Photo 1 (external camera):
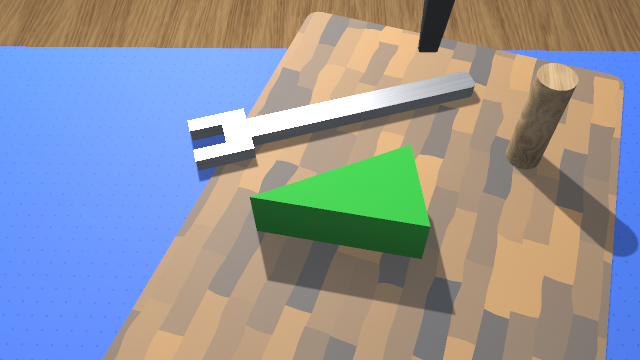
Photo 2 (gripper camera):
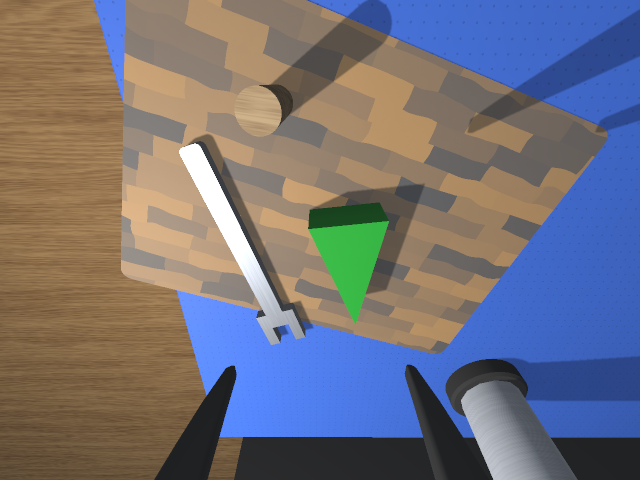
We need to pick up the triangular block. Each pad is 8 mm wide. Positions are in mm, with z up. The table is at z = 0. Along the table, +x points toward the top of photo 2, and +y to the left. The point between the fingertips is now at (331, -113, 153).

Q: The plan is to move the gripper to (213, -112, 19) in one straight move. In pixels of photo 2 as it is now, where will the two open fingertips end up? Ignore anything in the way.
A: (283, 333) and (354, 333)

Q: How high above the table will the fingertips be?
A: 19 mm

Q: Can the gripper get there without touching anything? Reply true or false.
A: true
